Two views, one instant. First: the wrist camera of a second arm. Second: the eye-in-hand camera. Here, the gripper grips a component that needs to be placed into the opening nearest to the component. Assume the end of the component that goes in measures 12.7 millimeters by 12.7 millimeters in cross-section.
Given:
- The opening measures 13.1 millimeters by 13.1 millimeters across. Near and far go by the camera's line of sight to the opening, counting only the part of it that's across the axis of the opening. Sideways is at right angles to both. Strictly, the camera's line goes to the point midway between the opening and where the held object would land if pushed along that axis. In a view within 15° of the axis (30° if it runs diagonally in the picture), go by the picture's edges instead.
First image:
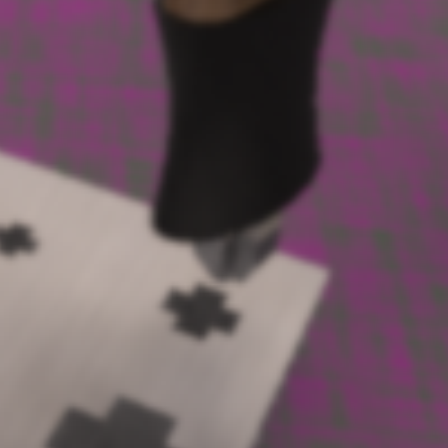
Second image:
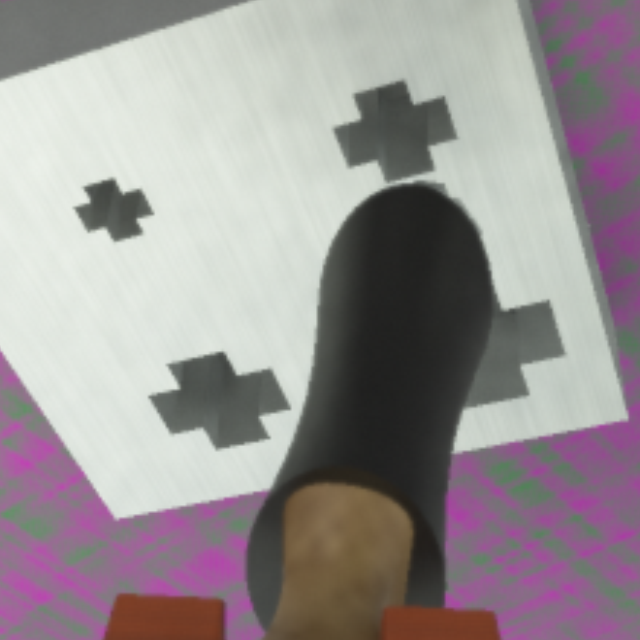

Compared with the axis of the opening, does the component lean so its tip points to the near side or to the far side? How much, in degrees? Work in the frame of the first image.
Near side, 2 degrees
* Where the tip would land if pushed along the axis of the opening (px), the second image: (425, 137)
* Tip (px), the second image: (427, 205)
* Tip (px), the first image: (230, 270)
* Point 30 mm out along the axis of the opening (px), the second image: (396, 312)
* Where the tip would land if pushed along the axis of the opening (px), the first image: (214, 323)

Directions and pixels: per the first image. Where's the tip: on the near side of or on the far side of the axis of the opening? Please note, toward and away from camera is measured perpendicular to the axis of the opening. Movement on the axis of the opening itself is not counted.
Near side
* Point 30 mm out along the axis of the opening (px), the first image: (240, 172)
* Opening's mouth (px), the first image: (200, 311)
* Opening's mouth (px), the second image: (395, 133)

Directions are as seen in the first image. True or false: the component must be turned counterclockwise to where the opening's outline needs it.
True

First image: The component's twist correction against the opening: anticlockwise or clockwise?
The twist correction is anticlockwise.

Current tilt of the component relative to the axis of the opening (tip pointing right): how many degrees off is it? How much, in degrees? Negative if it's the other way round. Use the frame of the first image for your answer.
10

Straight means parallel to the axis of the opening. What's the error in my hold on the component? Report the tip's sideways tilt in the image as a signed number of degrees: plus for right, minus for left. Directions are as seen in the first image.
10°

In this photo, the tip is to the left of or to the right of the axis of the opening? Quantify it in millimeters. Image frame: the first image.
Right, 2.9 mm

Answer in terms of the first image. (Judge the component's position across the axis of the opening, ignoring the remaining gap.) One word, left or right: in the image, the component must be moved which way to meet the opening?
left
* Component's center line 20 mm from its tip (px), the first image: (238, 167)
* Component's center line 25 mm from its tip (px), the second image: (390, 373)
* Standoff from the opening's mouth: 12.3 mm
